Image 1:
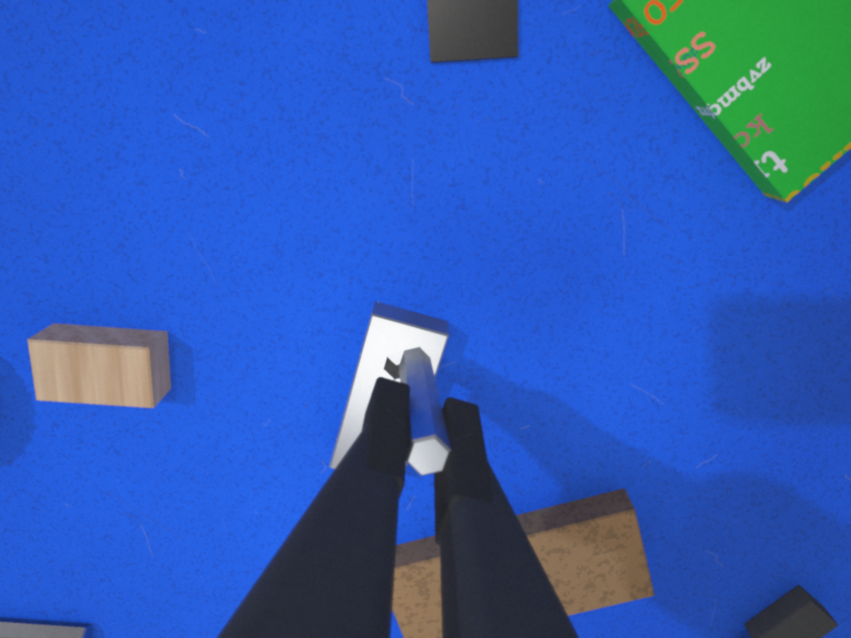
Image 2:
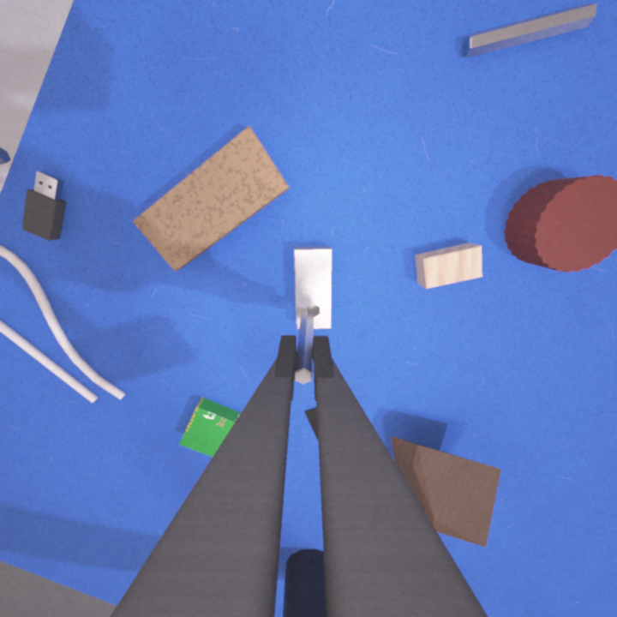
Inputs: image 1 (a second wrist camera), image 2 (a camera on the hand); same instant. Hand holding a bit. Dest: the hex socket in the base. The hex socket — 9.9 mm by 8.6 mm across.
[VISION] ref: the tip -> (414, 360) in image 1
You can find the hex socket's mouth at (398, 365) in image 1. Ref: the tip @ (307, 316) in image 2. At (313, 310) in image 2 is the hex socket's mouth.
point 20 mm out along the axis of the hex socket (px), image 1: (395, 395)
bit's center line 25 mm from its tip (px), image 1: (419, 391)
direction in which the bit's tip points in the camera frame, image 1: [-0.06, -0.25, 0.97]
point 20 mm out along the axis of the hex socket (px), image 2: (314, 322)
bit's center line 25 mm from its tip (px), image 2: (306, 336)
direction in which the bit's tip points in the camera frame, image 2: [0.04, -0.42, 0.91]
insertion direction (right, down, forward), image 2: [0.00, -0.33, 0.94]
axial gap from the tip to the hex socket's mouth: 1.5 mm
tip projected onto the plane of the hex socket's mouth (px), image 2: (307, 315)
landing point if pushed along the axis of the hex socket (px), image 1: (414, 358)

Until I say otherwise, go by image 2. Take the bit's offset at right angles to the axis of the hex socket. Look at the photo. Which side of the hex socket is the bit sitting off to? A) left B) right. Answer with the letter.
A

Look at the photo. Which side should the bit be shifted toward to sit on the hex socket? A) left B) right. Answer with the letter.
B

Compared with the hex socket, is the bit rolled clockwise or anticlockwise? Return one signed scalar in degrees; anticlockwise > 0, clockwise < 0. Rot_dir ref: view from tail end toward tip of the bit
-2

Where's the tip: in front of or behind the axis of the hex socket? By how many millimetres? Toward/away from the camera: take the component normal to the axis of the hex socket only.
3.4 mm behind

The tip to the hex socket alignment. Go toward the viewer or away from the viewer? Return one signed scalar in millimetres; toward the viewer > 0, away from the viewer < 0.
3.4

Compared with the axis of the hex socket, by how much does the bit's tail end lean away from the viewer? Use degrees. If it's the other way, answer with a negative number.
5

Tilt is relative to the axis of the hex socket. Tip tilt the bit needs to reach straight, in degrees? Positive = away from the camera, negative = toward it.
+5°

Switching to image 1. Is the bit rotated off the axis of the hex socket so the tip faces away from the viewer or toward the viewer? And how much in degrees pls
5 degrees away

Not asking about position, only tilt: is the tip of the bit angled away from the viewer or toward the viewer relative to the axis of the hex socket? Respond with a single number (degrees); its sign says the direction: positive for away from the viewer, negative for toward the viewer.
5
